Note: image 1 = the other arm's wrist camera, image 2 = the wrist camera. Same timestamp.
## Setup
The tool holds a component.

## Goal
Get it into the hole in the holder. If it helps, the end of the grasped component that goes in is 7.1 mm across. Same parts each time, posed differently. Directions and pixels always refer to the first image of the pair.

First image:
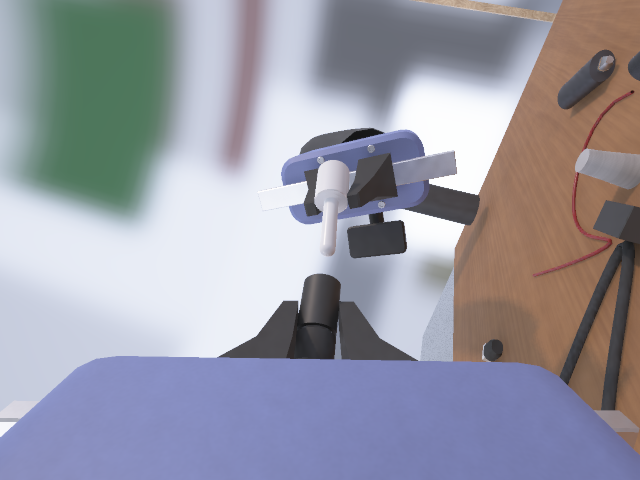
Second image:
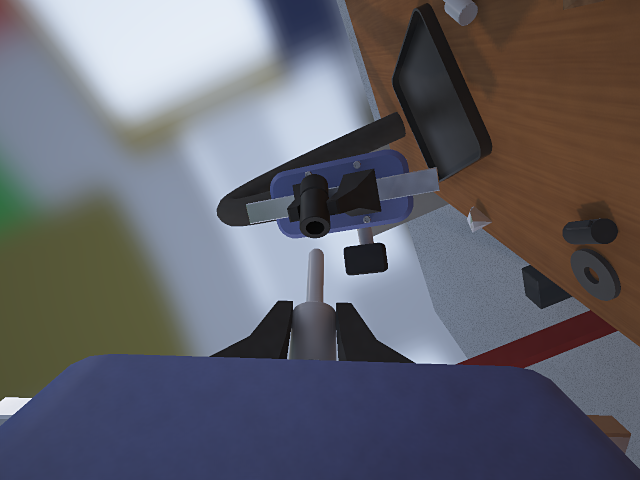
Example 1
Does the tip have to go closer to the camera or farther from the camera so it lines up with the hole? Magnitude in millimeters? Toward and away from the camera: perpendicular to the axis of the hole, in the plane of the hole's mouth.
farther, 0.6 mm
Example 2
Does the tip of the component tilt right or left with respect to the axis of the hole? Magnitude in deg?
right, 2°
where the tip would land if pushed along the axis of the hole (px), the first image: (323, 283)

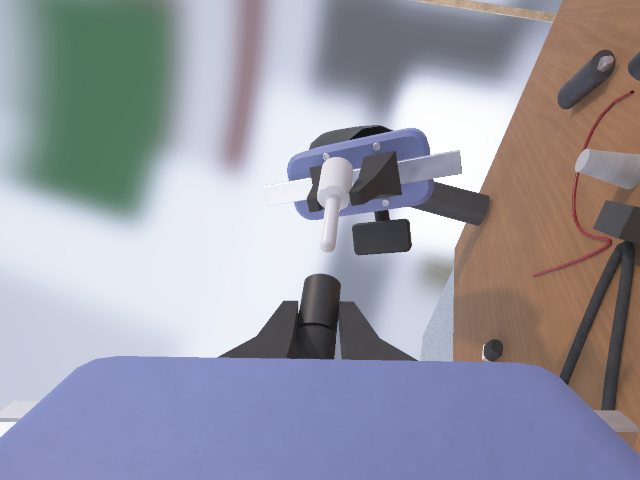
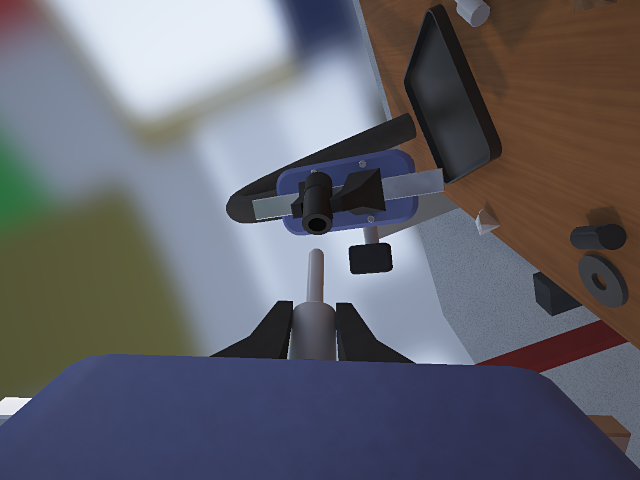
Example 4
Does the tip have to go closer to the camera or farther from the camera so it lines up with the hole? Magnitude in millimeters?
0.0 mm
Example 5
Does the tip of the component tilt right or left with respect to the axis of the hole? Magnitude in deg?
0°
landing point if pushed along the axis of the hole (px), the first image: (322, 283)

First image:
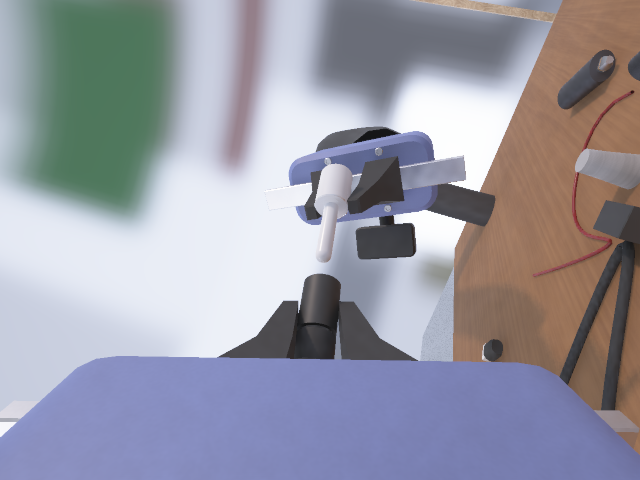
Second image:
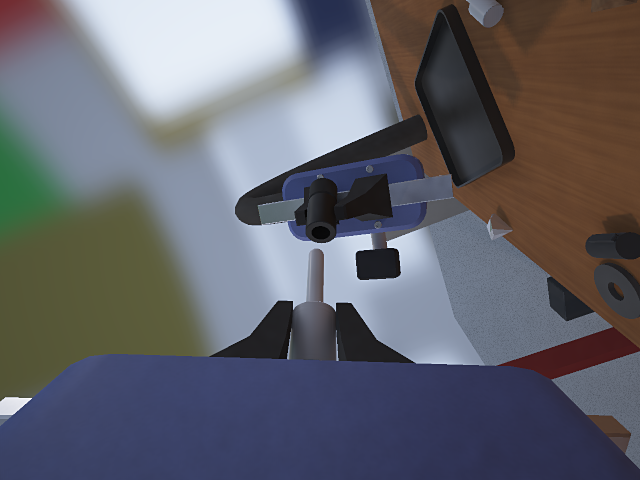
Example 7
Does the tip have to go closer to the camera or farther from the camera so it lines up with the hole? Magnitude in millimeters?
closer, 0.6 mm
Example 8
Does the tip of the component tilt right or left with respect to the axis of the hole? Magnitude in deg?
left, 1°
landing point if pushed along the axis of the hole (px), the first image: (319, 284)
